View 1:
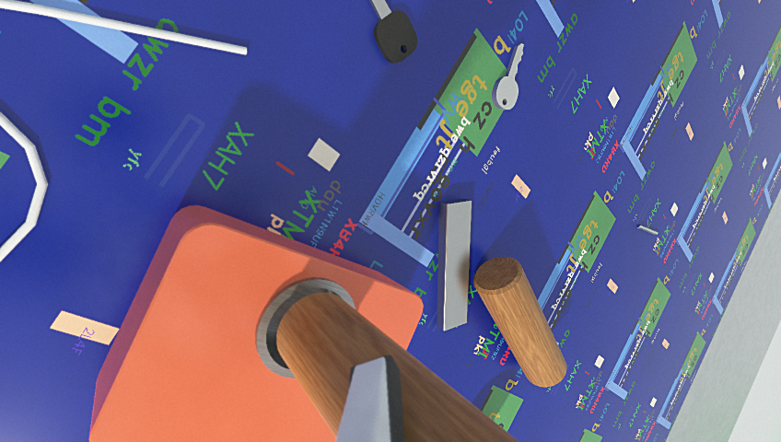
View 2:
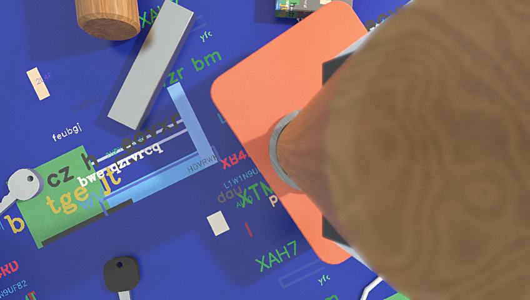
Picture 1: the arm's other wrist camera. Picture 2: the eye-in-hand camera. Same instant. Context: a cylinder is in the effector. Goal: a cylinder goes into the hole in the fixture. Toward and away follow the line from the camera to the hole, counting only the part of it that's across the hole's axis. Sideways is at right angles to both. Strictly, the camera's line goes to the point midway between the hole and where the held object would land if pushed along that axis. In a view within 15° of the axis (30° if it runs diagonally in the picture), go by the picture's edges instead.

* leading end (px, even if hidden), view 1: [314, 328]
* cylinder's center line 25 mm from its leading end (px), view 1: [341, 358]
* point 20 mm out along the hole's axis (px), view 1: [330, 353]
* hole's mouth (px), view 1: [310, 329]
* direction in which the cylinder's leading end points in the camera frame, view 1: [-0.54, -0.20, 0.82]
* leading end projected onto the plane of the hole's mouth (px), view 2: [308, 149]
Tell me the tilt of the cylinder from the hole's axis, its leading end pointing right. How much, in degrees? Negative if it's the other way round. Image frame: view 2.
0.3
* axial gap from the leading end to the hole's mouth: 0.13 cm
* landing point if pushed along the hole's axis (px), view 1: [312, 326]
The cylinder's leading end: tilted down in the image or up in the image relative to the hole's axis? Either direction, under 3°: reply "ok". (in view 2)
ok
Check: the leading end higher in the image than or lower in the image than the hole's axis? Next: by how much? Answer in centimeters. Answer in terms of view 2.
0.01 cm lower
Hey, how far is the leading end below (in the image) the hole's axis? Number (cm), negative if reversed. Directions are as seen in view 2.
0.01
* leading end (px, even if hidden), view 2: [308, 149]
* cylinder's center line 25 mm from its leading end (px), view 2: [318, 149]
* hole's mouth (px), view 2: [310, 149]
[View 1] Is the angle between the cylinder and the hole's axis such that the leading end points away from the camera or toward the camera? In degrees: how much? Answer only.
0.1° away
